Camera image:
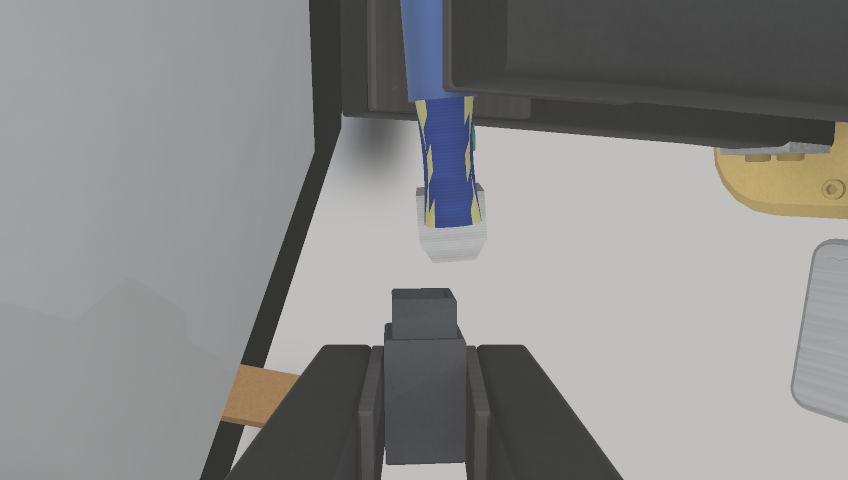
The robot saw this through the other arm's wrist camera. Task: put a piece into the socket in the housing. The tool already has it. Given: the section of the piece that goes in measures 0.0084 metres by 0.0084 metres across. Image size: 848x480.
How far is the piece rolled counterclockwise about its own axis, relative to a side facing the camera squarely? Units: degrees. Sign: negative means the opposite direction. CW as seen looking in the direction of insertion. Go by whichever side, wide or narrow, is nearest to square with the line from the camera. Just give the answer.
+2
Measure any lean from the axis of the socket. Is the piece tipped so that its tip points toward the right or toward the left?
Its tip points toward the right.
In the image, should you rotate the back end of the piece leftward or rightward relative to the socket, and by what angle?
Rightward, 4°
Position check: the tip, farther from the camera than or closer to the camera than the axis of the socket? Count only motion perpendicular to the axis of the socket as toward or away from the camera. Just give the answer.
closer
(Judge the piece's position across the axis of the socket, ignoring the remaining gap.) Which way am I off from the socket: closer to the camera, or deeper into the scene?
Closer to the camera.
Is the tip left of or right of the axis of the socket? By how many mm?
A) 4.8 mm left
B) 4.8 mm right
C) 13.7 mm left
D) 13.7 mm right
B
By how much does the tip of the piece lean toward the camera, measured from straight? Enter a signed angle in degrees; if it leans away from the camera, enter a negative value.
-6°
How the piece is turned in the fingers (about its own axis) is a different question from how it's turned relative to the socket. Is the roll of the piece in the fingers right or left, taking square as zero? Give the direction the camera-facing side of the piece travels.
left
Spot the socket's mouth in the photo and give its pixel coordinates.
[422, 293]
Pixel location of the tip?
[453, 256]
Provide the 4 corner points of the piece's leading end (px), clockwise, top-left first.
[432, 253], [472, 250], [475, 259], [433, 263]
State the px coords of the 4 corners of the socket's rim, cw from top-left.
[398, 289], [444, 288], [448, 297], [399, 298]
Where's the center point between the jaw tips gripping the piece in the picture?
[402, 16]
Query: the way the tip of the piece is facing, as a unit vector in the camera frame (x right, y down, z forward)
[0.08, 0.97, 0.21]
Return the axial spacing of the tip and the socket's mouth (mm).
10.8
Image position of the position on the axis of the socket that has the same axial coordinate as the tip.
[422, 235]
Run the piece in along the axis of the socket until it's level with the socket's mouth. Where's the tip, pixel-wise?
[453, 336]
